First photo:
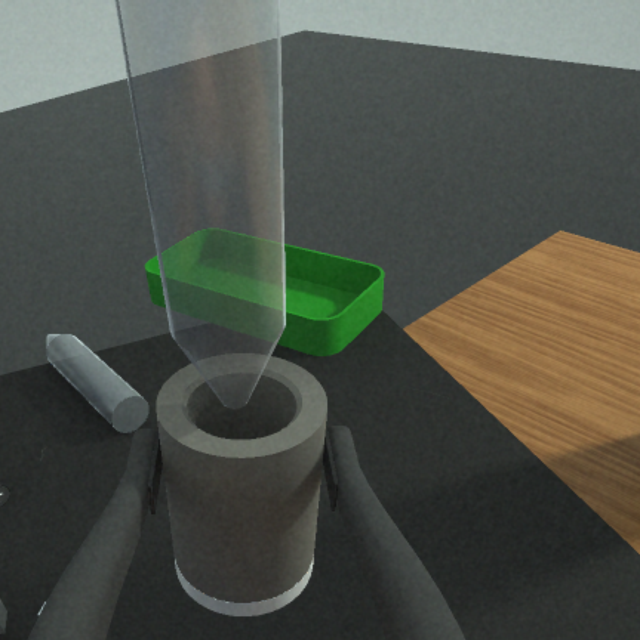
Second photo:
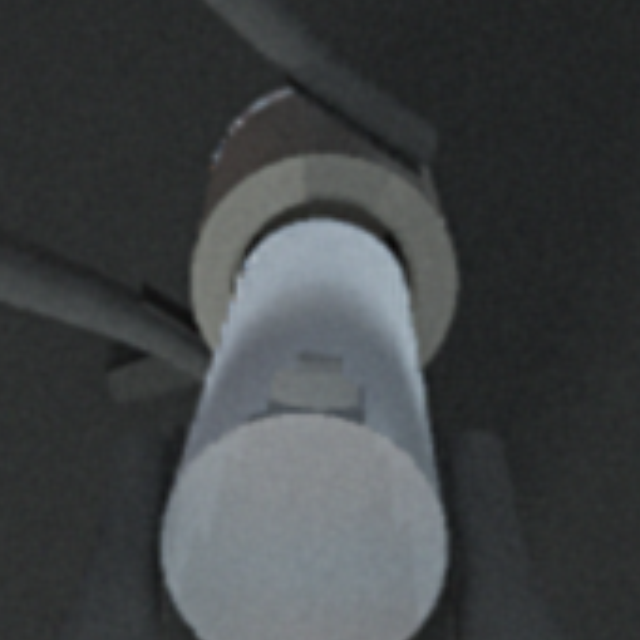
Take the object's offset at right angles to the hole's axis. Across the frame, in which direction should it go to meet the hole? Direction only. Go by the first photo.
right

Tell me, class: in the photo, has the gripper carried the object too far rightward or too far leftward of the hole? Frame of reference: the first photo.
It has carried it too far leftward.

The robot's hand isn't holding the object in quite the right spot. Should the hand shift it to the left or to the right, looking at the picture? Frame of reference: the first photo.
It should shift it to the right.

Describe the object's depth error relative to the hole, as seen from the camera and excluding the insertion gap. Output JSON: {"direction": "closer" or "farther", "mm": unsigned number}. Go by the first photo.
{"direction": "closer", "mm": 1.3}

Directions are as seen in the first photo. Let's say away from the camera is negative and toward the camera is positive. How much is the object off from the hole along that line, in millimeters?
+1.3 mm

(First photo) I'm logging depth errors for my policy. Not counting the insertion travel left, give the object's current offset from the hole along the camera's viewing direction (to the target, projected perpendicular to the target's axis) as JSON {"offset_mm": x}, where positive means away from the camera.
{"offset_mm": -1.3}

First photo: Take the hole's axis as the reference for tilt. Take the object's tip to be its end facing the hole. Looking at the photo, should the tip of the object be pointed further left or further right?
It should be pointed further left.

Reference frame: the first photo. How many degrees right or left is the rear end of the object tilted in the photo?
3° left.

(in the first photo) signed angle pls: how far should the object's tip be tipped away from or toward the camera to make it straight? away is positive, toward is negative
-4°
